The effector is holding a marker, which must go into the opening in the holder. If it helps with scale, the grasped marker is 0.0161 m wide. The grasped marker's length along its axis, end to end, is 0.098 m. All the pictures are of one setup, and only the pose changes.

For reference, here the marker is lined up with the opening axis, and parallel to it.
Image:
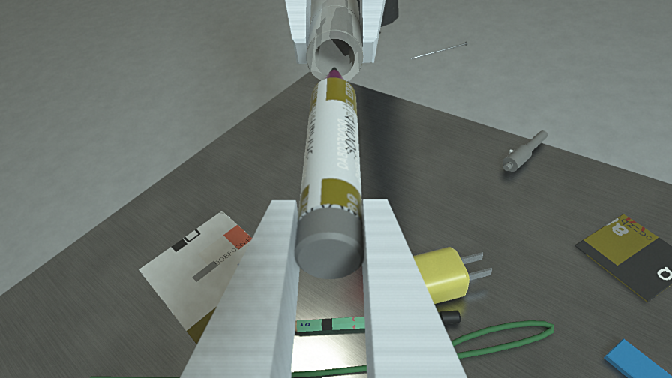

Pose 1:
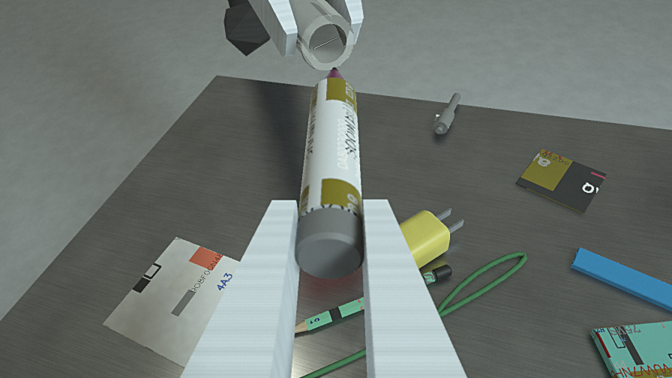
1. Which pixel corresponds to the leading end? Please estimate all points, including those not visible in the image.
(334, 68)
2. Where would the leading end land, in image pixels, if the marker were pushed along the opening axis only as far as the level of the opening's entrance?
(322, 54)
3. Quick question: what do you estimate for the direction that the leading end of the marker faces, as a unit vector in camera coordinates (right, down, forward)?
[0.01, -0.66, 0.75]

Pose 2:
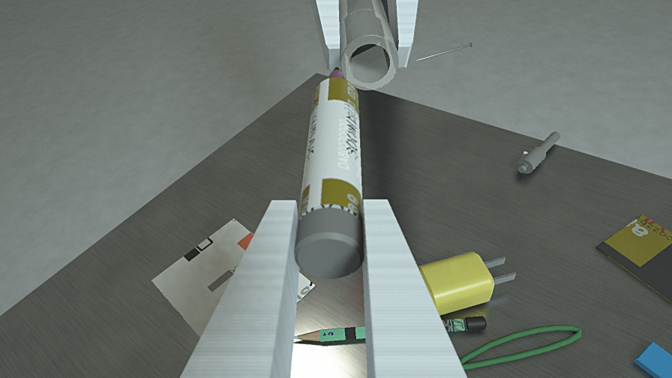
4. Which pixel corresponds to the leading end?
(336, 68)
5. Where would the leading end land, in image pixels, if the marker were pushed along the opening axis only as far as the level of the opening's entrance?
(336, 65)
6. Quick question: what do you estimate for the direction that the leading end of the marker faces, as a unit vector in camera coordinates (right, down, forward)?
[0.02, -0.66, 0.75]

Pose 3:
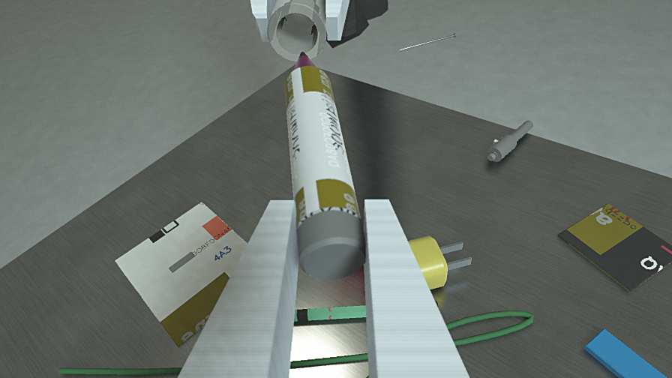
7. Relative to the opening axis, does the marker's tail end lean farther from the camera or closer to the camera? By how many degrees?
3° farther
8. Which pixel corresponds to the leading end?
(302, 53)
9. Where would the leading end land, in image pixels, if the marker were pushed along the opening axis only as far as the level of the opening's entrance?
(304, 42)
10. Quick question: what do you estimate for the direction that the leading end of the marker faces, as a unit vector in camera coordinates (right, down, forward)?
[-0.13, -0.71, 0.69]

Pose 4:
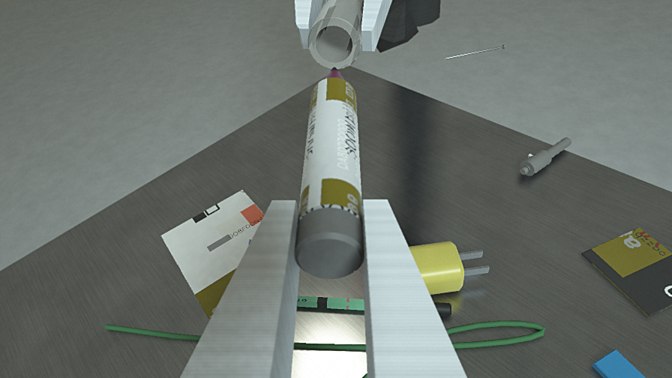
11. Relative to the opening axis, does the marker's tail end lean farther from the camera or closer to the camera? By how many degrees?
3° closer
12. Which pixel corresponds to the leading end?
(334, 68)
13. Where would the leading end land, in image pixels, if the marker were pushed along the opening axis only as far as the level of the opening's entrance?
(342, 44)
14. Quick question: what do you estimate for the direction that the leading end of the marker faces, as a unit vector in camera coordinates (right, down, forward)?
[0.01, -0.66, 0.75]
